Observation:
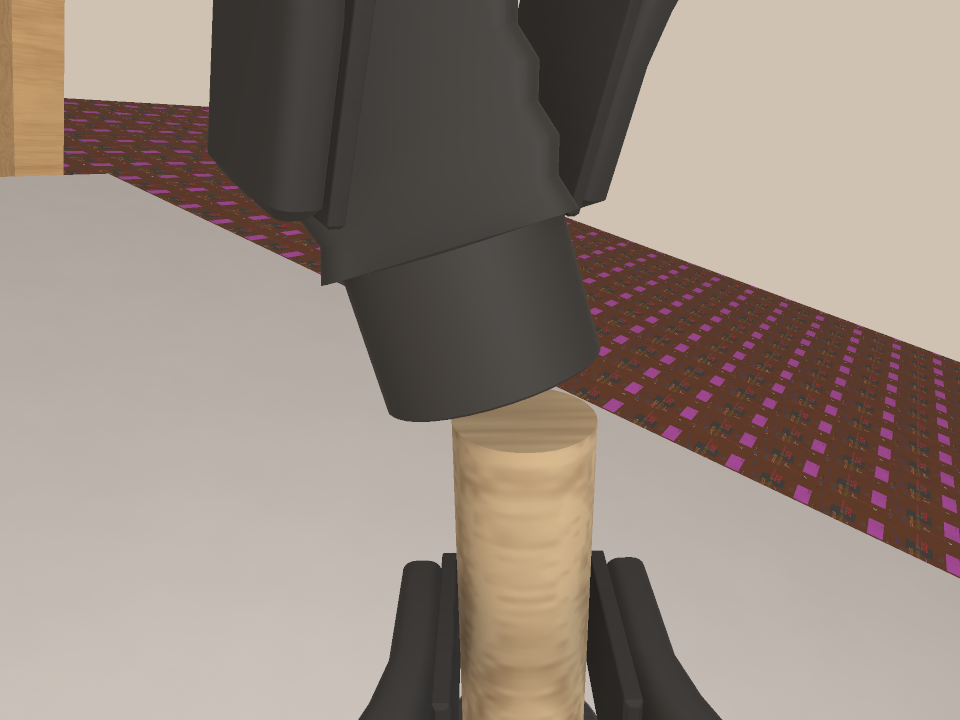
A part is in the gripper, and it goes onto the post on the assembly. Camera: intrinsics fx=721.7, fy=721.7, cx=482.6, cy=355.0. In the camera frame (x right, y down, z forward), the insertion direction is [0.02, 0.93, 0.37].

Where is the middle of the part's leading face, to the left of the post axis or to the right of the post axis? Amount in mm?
left, 4 mm
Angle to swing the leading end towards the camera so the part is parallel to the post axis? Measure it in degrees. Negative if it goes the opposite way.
-8
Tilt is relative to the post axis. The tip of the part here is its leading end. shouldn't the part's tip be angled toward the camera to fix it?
no
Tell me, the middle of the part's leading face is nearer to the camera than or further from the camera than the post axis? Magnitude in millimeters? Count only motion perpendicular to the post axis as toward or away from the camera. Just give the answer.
further, 2 mm
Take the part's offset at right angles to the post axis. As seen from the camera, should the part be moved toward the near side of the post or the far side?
near
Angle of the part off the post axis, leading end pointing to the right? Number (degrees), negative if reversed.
+16
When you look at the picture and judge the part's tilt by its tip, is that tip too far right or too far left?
The tip is too far right.
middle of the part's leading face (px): (493, 377)
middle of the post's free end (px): (524, 417)
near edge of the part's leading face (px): (486, 412)
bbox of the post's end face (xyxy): [452, 387, 597, 452]
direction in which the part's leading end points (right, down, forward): [0.29, 0.93, 0.22]
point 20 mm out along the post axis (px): (525, 253)
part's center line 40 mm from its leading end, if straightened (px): (488, 12)
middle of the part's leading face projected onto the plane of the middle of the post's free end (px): (493, 408)
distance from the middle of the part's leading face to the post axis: 4 mm
